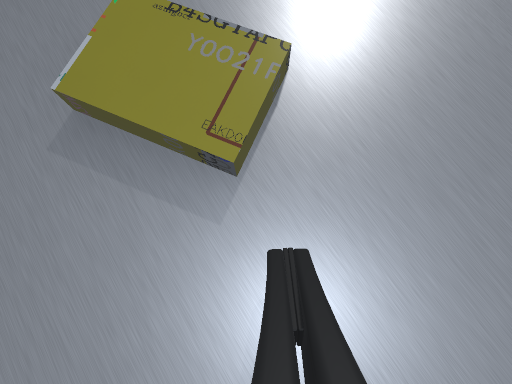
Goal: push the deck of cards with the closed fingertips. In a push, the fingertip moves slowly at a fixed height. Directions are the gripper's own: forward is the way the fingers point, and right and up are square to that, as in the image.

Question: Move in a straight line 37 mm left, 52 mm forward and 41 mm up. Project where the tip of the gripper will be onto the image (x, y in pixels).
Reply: (193, 99)

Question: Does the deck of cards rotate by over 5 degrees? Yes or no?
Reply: No

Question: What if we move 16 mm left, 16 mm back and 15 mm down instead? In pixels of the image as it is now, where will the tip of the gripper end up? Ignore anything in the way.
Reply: (243, 318)
